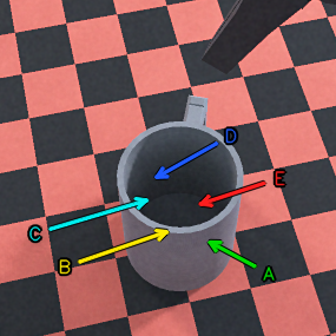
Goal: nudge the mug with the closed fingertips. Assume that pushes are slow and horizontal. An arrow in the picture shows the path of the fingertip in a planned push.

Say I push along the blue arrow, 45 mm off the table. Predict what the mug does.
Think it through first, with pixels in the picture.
The push goes from (216, 143) to (156, 177).
In the picture, it goes mostly left.
The center of mass is at (181, 204).
The push's line passes above the center of mass.
Pushing left, above the center of mass, turns it counterclockwise.
Answer: It slides, and turns counterclockwise by about 20° (seen from above).
